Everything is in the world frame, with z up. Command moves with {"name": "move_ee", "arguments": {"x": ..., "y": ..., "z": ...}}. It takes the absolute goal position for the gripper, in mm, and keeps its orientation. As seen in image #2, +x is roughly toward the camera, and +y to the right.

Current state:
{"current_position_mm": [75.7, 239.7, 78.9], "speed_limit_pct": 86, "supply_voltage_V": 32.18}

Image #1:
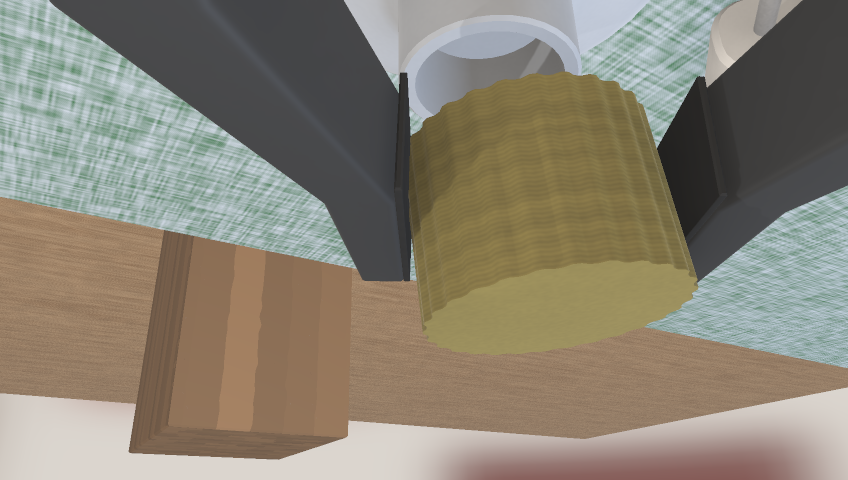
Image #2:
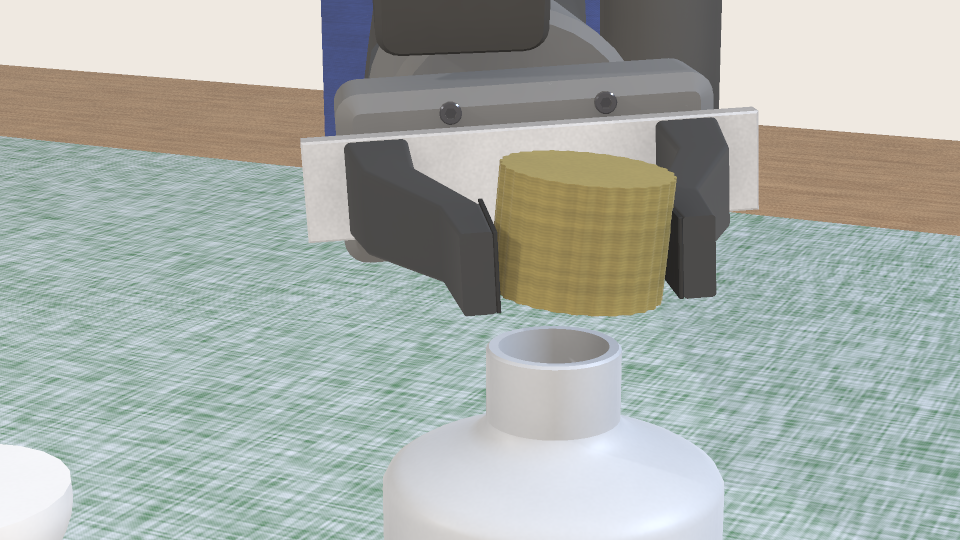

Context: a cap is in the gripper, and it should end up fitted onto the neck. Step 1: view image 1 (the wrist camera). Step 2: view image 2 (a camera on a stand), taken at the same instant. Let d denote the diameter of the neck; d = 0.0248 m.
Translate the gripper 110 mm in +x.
{"name": "move_ee", "arguments": {"x": 185.7, "y": 239.7, "z": 78.9}}
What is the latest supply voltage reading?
32.18 V
